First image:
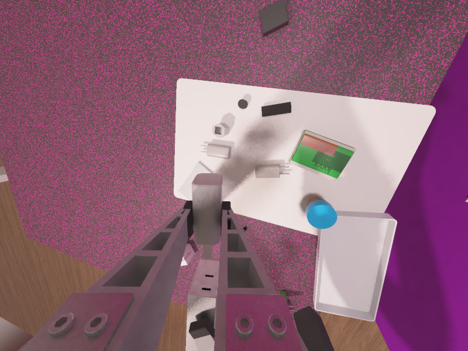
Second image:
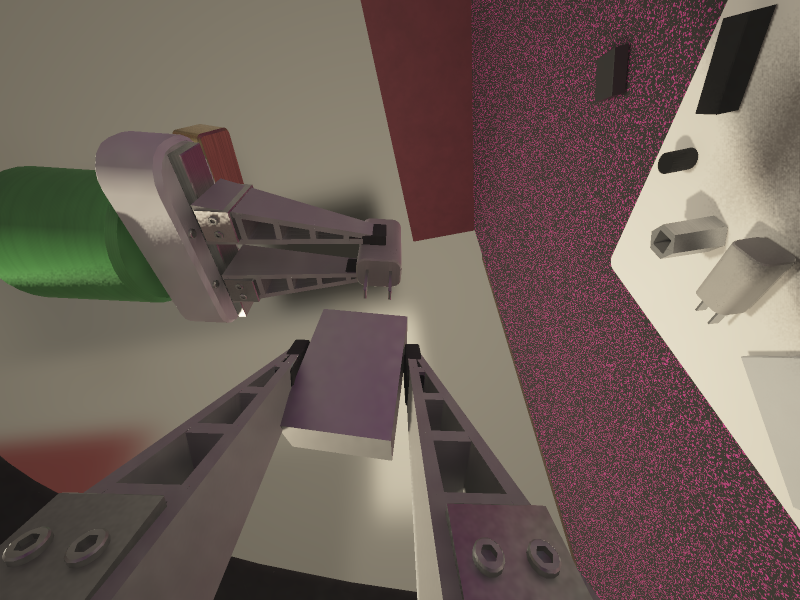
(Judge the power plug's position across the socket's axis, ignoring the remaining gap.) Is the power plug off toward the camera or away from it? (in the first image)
away
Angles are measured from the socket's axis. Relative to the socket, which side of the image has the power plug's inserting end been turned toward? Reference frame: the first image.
Right
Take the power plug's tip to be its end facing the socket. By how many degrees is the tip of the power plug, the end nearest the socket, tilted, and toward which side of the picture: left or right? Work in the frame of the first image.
3.0° to the right
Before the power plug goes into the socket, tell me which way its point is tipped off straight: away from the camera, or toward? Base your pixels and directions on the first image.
Away
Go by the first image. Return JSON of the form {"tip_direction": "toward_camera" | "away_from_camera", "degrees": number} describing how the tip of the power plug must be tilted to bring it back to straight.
{"tip_direction": "toward_camera", "degrees": 7.1}
